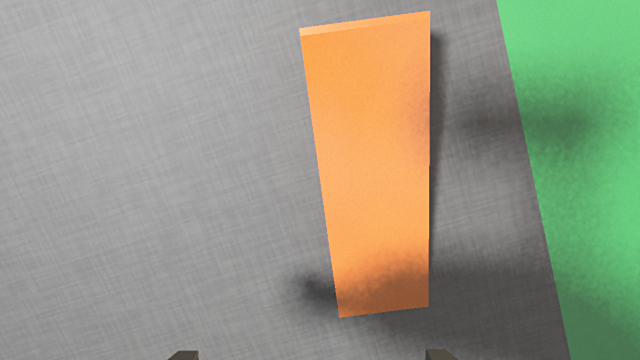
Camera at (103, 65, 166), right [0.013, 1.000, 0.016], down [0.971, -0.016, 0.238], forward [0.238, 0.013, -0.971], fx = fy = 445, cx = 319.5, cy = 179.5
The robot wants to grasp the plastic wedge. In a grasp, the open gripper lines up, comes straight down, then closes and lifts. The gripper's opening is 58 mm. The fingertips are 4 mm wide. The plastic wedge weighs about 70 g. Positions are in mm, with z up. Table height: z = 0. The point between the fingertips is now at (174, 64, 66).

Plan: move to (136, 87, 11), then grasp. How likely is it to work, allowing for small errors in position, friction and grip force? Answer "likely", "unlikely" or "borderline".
likely

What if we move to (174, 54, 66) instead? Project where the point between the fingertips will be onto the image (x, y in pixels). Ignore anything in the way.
(275, 356)

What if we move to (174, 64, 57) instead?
(312, 335)
